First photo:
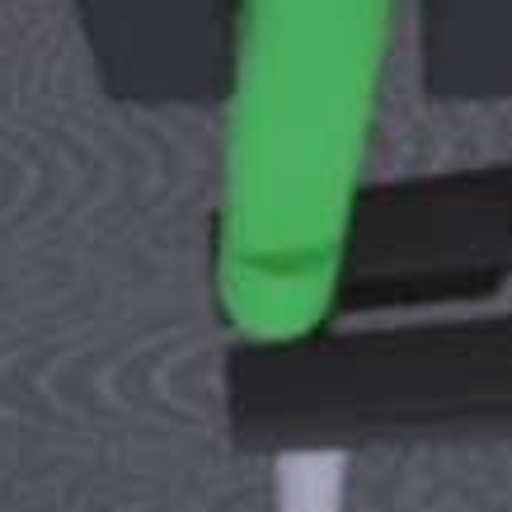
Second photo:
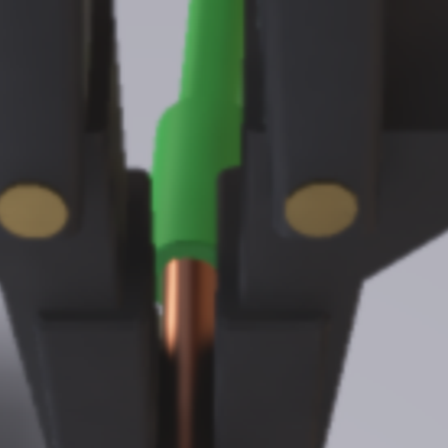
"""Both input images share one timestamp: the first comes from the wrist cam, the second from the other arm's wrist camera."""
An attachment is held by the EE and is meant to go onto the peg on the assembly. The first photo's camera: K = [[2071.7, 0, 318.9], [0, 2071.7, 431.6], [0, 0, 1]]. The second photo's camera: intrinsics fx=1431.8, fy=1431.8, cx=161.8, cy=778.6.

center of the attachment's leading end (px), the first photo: (275, 284)
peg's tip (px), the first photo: (315, 291)
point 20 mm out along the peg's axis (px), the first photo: (317, 234)
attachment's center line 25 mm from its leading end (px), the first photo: (288, 187)
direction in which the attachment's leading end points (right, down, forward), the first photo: [-0.06, 0.24, 0.97]
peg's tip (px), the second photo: (189, 279)
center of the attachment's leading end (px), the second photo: (193, 281)
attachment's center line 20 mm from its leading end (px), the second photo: (208, 121)
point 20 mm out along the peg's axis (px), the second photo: (192, 124)
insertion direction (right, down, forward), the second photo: [-0.02, 0.91, -0.42]
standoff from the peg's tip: 3 mm
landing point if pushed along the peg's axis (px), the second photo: (192, 307)
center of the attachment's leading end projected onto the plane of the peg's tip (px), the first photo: (276, 293)

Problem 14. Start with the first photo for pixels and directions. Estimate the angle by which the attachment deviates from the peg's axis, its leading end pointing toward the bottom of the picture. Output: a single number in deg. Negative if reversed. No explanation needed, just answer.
4.1

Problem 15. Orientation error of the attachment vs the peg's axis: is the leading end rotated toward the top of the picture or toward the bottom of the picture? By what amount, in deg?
4.1° down

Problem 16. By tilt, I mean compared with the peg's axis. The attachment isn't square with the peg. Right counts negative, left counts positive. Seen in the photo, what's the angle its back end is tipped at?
-3.0°

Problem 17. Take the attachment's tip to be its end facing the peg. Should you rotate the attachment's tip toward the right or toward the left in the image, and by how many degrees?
Toward the right, 3.0°

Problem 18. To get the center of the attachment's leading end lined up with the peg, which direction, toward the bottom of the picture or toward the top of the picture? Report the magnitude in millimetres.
0 mm

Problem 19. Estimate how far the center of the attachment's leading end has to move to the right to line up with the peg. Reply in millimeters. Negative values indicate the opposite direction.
4

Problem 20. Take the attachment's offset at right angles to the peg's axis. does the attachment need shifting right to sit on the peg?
yes

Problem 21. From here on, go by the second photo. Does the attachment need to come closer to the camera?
Yes.

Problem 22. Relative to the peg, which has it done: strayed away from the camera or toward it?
away
